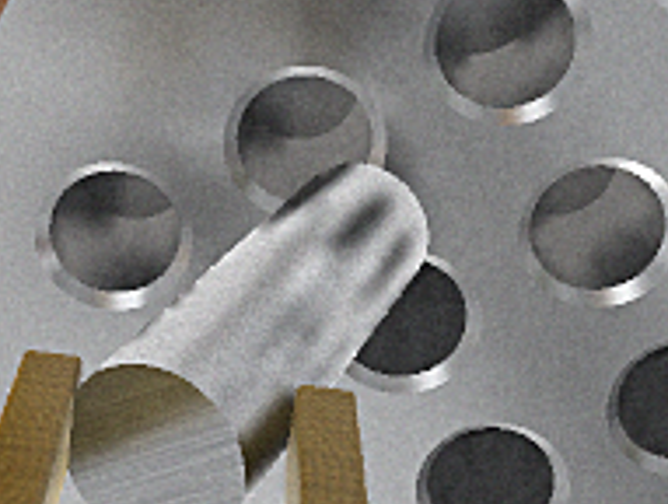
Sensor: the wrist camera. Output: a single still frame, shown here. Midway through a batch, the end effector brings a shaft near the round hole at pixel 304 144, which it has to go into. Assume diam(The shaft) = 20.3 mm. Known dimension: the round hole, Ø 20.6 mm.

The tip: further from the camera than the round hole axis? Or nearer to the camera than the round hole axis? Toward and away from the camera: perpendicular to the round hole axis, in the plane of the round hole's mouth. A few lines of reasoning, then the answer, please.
Tip at (359,229), round hole at (304,144)
Gap along the axis ≈ 9.7 mm
Pushed straight in, it lands at (355,205)
Its miss has a component of 66.0 px further from the camera
Scale that way ≈ 6.2 px/mm
Offset = 66.0 / 6.2 = 10.6 mm
So: further

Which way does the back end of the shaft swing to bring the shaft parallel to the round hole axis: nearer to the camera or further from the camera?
further

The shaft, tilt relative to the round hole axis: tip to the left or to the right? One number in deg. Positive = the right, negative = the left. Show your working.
Tip at (359,229)
50 mm back along its center line: (229,372)
If it were straight, that would be at (386,403)
The difference has a component of 154.0 px to the left
At about 8.94 px/mm, that's 154.0 / 8.94 = 17.2 mm
Its back end leans asin(17.2 / 50) = 20° that way, so its tip points to the right
So: 20
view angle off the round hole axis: 19°
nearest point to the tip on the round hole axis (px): (306,166)
